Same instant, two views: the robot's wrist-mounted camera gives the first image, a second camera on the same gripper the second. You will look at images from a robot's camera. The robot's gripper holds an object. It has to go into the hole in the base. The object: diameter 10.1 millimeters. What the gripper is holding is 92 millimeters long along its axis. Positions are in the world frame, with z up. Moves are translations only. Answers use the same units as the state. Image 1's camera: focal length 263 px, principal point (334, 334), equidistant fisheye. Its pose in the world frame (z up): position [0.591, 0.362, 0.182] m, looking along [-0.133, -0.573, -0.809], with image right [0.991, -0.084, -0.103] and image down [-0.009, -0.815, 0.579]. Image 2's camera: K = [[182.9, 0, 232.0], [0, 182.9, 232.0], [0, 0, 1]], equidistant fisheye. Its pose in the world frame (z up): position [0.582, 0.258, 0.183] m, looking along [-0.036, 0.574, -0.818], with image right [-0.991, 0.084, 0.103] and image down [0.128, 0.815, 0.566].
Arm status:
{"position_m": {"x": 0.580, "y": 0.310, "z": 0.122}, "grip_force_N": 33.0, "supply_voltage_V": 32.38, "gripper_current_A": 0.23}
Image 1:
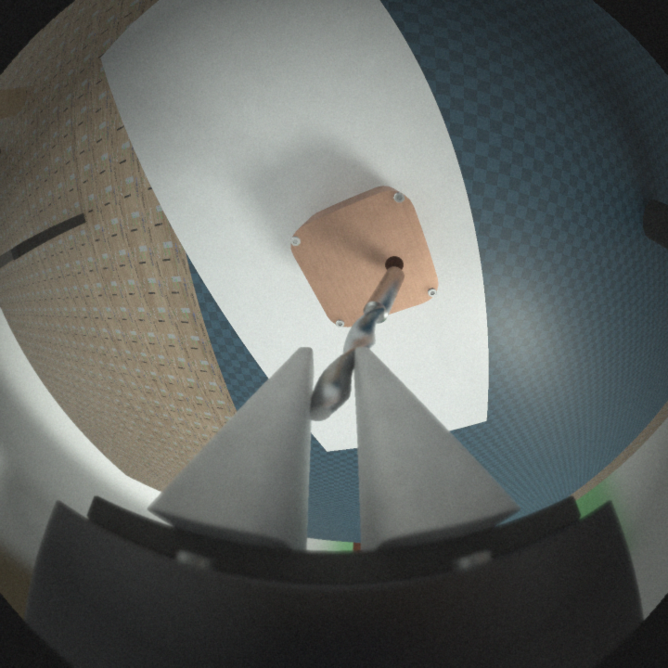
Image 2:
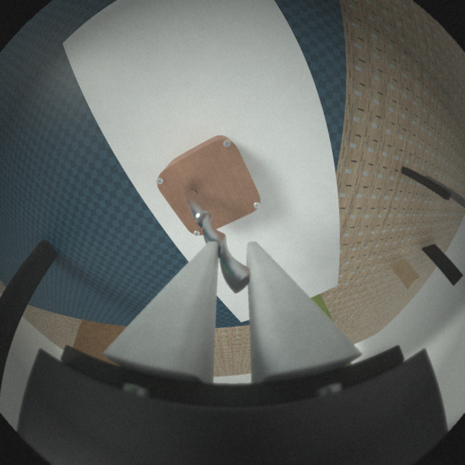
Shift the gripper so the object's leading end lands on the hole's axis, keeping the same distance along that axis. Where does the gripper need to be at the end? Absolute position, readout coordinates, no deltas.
{"x": 0.580, "y": 0.313, "z": 0.122}
